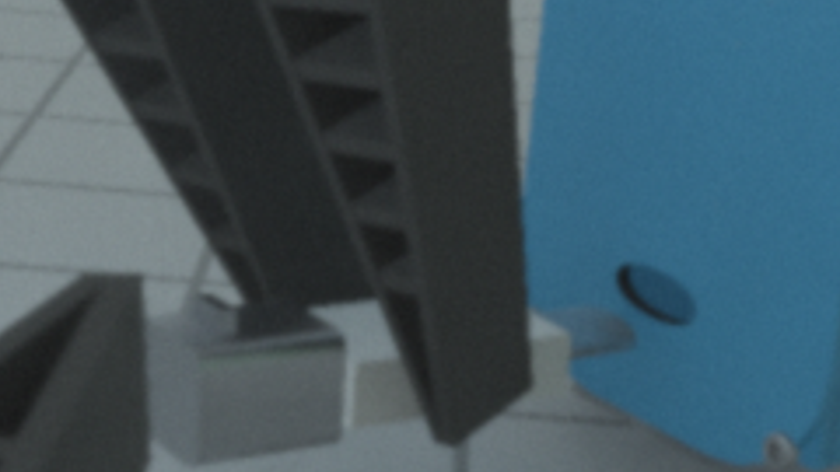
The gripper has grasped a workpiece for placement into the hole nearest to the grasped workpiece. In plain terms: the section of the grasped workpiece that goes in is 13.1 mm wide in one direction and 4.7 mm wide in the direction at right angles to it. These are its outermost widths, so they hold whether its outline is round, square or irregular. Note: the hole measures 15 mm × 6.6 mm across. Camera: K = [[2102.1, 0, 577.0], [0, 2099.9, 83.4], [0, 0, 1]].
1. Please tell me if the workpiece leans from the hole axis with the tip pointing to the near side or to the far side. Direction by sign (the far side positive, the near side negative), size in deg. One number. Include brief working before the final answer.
Tip at [608, 327]
50 mm back along its center line: [254, 377]
If it were straight, that would be at [280, 401]
The difference has a component of 23.8 px to the far side
At about 4.79 px/mm, that's 23.8 / 4.79 = 5.0 mm
Its tail end leans asin(5.0 / 50) = 6° that way, so its tip points to the near side
Answer: -6

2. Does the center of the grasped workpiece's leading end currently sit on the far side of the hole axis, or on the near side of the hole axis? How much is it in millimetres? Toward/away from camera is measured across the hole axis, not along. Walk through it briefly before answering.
Tip at [608, 327], hole at [655, 294]
Gap along the axis ≈ 3.9 mm
Pushed straight in, it lands at [630, 322]
Its miss has a component of 30.6 px to the far side
Scale that way ≈ 5.28 px/mm
Offset = 30.6 / 5.28 = 5.8 mm
Answer: 5.8 mm to the far side

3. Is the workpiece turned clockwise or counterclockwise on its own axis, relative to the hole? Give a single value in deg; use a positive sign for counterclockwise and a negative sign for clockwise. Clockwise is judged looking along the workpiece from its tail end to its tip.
4

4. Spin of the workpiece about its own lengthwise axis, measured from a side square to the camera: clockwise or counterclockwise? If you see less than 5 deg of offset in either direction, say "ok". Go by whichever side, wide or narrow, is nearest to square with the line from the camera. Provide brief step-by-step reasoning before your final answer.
Across its tip, its midline runs from [606, 344] to [609, 311]
Square to the camera, that would run from [610, 345] to [605, 310]
So it's rolled about 21° clockwise
Answer: clockwise

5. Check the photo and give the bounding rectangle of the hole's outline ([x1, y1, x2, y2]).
[615, 263, 696, 325]

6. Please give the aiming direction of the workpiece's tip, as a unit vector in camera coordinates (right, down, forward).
[0.81, -0.05, 0.58]

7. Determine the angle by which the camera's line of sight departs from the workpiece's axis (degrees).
54
